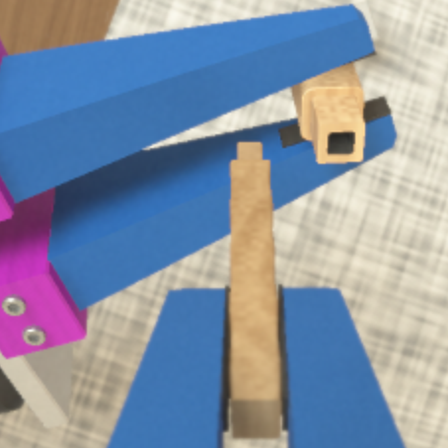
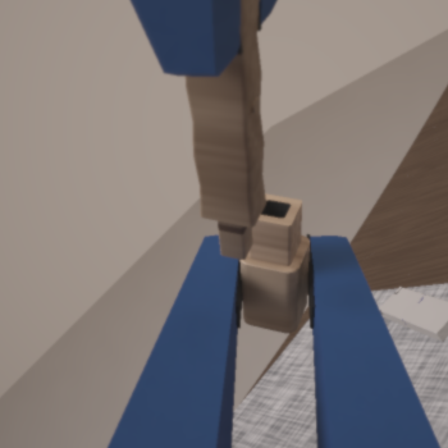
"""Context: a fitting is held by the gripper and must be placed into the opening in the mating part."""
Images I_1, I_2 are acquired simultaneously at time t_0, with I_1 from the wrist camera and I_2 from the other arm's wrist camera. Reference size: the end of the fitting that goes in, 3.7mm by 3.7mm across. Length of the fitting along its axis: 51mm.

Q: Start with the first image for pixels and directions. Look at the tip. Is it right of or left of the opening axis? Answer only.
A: left
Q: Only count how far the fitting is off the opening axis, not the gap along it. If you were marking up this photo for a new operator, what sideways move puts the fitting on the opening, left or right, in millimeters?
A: Right, 14.1 mm
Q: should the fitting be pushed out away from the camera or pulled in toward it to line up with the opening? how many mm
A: pushed out away from the camera, 4.1 mm
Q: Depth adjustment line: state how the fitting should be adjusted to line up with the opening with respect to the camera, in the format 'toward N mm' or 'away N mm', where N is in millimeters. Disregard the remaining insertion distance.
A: away 4.1 mm
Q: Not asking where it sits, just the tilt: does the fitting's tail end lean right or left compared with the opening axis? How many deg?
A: left, 4°
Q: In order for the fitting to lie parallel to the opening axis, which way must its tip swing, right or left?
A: left
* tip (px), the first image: [249, 151]
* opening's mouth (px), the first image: [341, 143]
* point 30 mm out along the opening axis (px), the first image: [377, 270]
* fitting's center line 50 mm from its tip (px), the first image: [256, 410]
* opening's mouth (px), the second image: [275, 208]
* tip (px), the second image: [237, 249]
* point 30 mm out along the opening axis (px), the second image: [274, 33]
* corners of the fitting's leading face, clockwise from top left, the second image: [229, 238], [253, 243], [245, 261], [220, 255]
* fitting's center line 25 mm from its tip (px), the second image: [225, 94]
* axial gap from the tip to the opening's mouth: 2.8 mm
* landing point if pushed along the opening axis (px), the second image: [237, 264]
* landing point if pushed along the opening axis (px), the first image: [248, 141]
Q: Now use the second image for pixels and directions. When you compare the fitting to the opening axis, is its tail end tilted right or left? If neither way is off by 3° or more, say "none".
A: none
